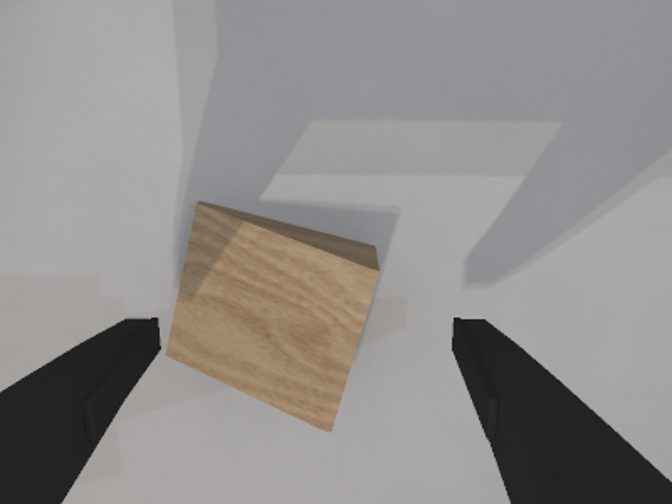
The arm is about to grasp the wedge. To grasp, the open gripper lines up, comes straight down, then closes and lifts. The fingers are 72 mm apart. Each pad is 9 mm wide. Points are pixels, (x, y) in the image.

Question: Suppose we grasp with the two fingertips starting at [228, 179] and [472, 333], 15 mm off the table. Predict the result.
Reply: It slips out of the fingers as they lift.
